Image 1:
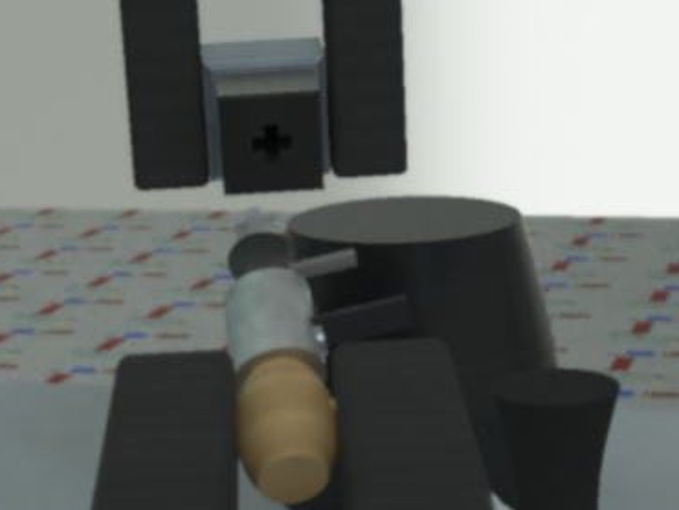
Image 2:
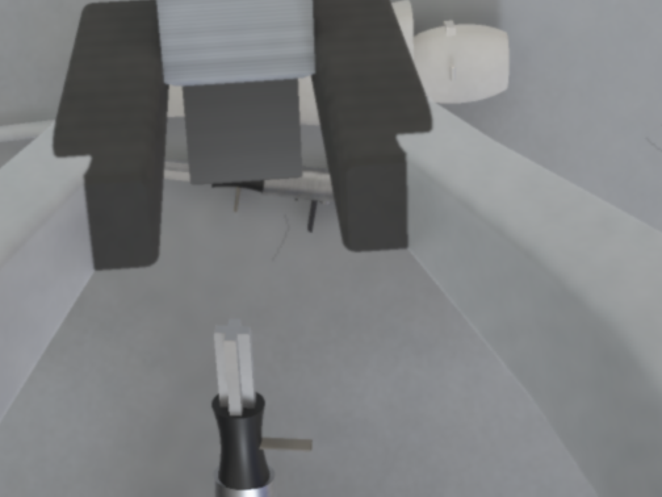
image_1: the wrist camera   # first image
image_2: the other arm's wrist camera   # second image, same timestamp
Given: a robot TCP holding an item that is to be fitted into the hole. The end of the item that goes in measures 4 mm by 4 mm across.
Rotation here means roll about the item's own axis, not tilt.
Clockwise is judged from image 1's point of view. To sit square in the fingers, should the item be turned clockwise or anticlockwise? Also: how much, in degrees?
Clockwise, 10°
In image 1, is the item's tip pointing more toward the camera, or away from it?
Away
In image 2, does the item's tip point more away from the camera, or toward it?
Toward
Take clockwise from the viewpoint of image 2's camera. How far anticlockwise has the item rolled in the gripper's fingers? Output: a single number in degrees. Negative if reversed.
-10
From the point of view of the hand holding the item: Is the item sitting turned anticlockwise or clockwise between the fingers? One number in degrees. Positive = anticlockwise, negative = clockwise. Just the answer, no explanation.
10
